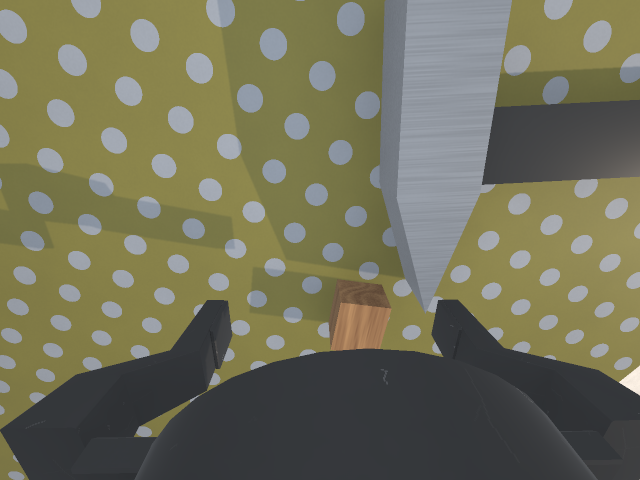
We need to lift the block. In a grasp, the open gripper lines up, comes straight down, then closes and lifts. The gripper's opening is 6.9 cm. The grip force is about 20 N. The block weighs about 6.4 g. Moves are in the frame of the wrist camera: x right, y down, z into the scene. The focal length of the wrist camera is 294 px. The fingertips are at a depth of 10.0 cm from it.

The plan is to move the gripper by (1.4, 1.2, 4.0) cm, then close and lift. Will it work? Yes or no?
Yes

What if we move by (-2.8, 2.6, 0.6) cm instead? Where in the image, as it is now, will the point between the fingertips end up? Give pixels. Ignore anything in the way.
(254, 385)

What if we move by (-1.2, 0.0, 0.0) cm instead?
(298, 317)
